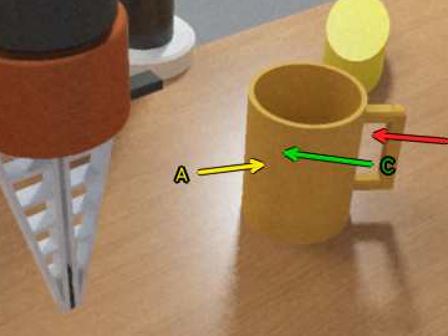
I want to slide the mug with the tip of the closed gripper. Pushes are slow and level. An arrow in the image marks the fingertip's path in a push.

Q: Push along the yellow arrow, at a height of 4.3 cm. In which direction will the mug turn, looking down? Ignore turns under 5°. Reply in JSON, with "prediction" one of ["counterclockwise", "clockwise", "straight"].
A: {"prediction": "straight"}
